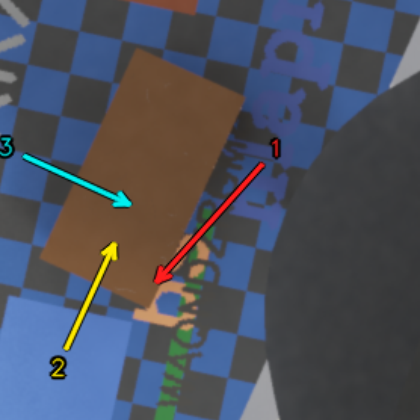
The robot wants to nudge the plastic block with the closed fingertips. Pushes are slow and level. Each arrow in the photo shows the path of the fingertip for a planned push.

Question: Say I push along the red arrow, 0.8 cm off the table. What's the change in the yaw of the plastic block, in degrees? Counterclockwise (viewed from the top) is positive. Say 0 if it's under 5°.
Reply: -11
